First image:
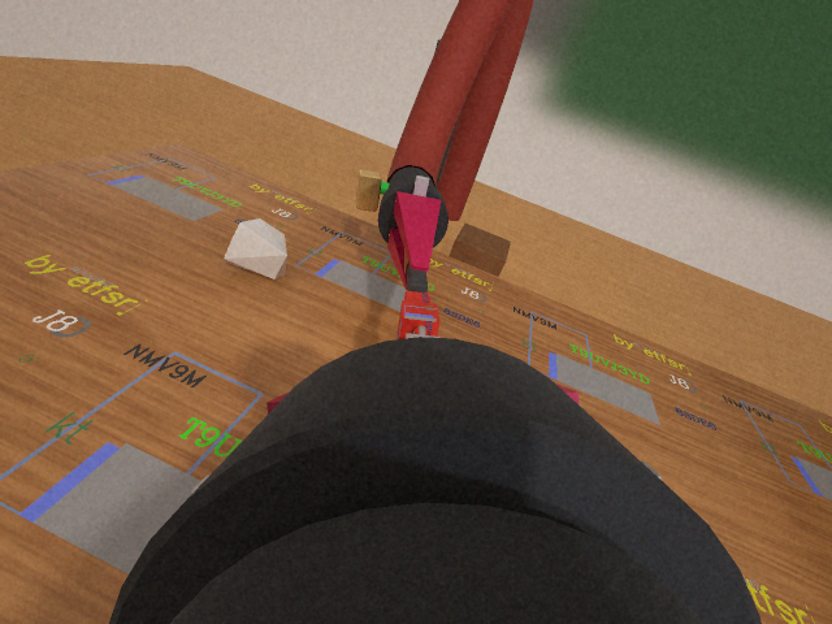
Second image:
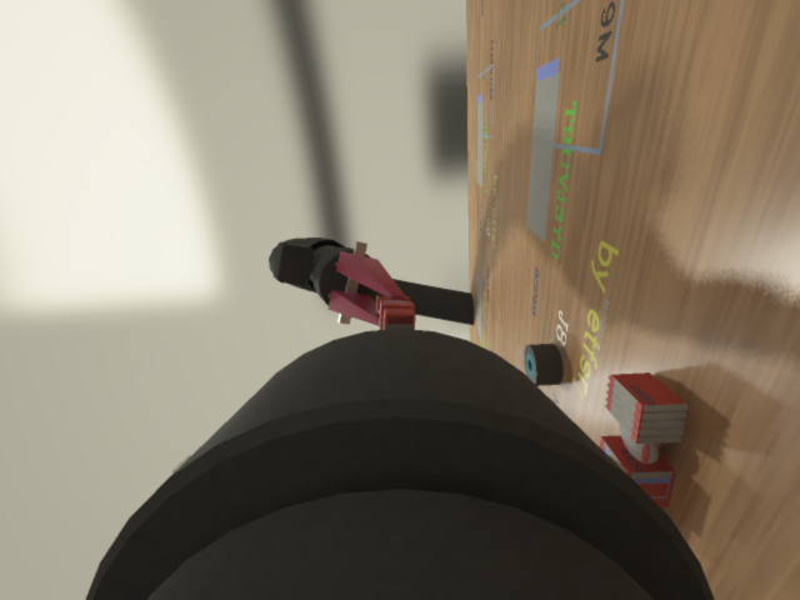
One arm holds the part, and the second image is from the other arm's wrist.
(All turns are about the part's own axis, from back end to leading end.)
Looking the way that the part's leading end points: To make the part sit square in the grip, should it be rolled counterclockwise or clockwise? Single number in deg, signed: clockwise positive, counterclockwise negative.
-11
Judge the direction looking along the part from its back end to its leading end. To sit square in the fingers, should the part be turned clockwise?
No
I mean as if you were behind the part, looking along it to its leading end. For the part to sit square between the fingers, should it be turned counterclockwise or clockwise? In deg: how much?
Counterclockwise, 11 degrees
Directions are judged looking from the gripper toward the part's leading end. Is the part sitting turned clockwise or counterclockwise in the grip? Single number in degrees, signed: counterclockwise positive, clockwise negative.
-11
